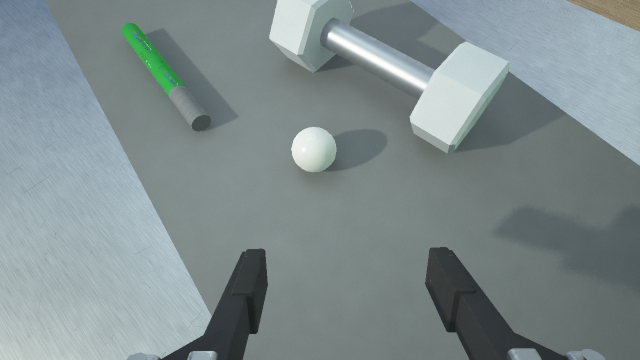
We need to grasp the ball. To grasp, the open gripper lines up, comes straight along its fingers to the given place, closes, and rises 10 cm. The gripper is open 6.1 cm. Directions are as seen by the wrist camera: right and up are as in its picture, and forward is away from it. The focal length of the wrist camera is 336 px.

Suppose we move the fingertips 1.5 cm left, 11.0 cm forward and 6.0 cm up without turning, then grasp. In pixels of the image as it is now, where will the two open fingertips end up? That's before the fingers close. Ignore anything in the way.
(270, 142) and (356, 142)

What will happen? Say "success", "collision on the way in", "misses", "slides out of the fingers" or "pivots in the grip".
success

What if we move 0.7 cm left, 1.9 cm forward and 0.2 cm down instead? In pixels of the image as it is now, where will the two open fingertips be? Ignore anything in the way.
(257, 261) and (397, 260)

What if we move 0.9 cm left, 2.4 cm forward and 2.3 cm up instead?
(255, 203) and (390, 202)

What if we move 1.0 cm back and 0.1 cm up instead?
(262, 272) and (435, 271)
